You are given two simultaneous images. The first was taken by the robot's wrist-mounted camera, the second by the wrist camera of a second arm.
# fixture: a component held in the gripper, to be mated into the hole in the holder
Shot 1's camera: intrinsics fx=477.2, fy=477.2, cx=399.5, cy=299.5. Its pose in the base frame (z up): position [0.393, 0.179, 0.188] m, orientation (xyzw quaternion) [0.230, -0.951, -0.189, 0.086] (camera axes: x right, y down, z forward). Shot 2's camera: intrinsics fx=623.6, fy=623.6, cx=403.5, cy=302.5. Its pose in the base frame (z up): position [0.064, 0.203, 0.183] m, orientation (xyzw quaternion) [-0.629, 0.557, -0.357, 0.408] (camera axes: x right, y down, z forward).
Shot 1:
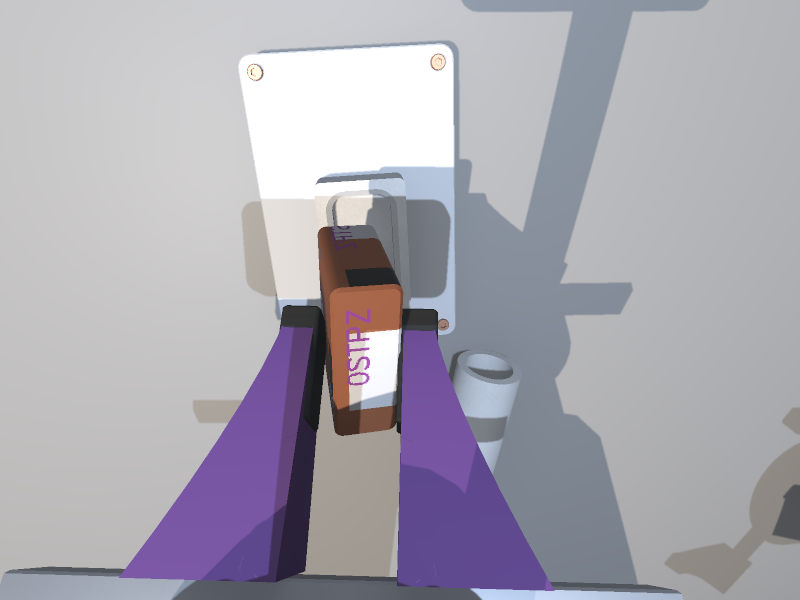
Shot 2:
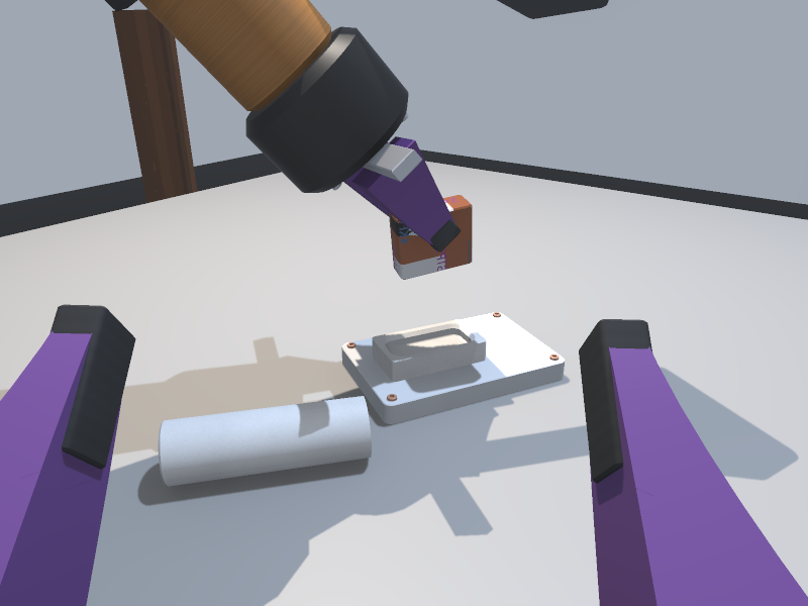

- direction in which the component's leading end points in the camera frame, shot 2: [0.07, 0.82, 0.57]
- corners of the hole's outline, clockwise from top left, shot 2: [383, 339], [456, 323], [474, 339], [397, 356]
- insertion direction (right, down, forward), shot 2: [0.01, 0.91, 0.41]
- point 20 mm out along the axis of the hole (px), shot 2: [429, 306]
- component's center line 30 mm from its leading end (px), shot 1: [364, 357]
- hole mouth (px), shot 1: [366, 259]
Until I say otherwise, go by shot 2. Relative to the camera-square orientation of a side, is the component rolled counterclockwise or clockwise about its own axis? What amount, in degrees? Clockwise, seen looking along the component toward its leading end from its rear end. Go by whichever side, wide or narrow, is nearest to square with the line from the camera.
counterclockwise, 21°
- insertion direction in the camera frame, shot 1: [-0.08, -0.40, 0.91]
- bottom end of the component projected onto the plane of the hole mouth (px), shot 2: [432, 333]
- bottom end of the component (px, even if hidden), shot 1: [347, 292]
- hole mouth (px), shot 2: [428, 339]
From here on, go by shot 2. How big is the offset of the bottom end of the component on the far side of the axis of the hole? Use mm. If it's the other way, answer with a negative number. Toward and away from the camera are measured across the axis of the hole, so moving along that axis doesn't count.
6.7
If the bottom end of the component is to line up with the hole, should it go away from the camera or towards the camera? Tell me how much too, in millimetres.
towards, 6.7 mm
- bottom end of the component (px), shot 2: [433, 265]
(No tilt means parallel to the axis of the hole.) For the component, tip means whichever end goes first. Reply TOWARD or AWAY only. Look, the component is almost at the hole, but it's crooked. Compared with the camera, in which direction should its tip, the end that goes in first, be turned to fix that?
TOWARD
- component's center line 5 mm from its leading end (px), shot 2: [432, 257]
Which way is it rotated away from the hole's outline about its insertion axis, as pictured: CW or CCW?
CW
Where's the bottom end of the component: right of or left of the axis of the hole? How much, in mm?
right, 1.7 mm
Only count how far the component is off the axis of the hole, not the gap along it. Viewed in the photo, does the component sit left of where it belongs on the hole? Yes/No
No
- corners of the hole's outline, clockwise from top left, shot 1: [330, 198], [390, 194], [397, 314], [343, 319]
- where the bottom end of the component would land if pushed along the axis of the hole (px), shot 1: [350, 248]
